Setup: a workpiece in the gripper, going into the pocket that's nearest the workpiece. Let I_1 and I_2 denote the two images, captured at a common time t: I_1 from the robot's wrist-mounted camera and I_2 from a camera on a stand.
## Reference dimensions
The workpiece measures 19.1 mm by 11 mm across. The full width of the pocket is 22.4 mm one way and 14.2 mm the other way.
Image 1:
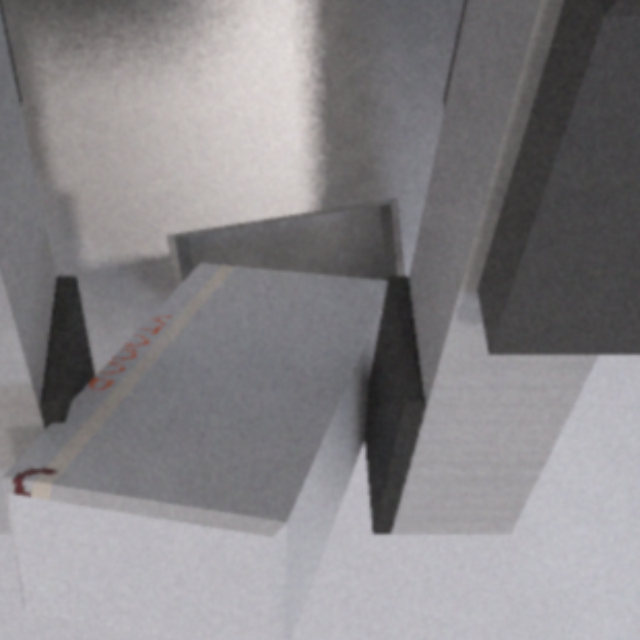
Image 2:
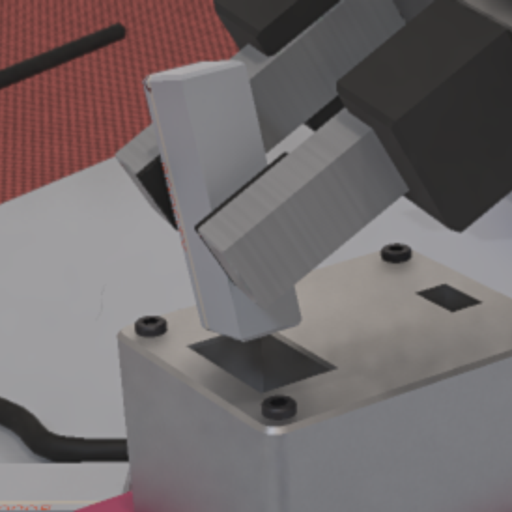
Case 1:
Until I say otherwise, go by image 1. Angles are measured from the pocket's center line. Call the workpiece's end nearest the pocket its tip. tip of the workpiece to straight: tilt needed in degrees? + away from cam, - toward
+2°
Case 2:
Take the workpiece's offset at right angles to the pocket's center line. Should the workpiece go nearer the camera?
Yes
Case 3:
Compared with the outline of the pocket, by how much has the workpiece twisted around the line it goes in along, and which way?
Clockwise, 10°.
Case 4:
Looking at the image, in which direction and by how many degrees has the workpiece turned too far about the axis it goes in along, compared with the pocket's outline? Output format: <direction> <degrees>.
clockwise 10
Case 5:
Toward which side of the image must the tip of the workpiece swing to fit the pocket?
Left
